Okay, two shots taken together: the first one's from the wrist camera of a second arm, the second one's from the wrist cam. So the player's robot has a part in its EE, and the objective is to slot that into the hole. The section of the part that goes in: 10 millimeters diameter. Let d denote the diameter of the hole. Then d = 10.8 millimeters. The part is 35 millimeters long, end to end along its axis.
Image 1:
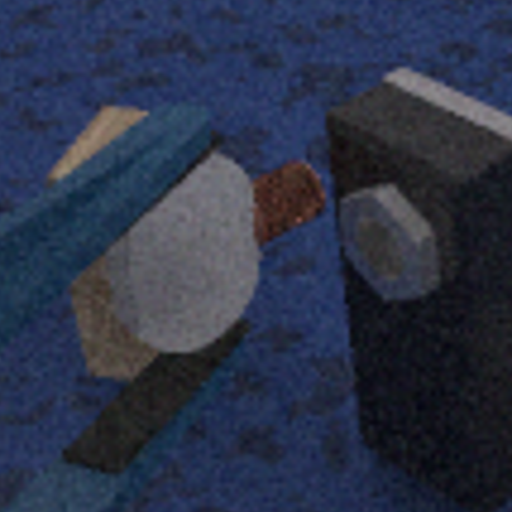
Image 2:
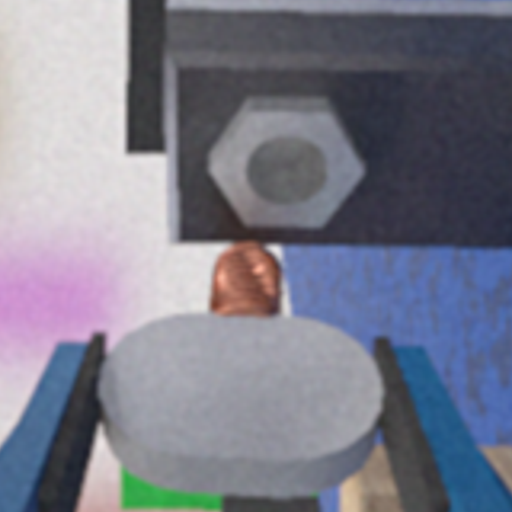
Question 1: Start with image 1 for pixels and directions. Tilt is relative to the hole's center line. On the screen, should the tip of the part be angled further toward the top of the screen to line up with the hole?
Yes
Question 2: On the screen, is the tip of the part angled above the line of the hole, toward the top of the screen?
No
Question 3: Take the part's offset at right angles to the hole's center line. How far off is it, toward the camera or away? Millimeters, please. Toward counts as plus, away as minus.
-9.0 mm
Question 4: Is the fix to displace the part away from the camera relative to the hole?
No
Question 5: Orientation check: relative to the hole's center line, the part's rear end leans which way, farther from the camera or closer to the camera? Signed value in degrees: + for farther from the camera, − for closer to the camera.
-2
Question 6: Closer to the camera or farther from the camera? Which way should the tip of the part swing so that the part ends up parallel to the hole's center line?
closer
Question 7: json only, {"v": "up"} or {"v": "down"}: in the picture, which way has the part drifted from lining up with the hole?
{"v": "up"}
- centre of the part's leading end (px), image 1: (306, 188)
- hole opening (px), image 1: (379, 248)
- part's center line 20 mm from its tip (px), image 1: (205, 238)
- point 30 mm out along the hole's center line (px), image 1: (227, 340)
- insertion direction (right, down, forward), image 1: [0.62, -0.44, 0.65]
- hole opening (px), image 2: (286, 171)
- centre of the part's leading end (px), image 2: (248, 269)
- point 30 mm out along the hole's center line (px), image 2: (299, 327)
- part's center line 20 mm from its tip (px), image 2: (241, 374)
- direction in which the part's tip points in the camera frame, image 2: [0.05, -0.48, 0.88]
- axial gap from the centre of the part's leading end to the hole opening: 0.4 mm
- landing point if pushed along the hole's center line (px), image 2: (248, 268)
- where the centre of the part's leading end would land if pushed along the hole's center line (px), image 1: (308, 187)
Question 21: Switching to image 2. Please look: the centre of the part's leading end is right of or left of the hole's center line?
left
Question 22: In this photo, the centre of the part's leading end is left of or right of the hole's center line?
left
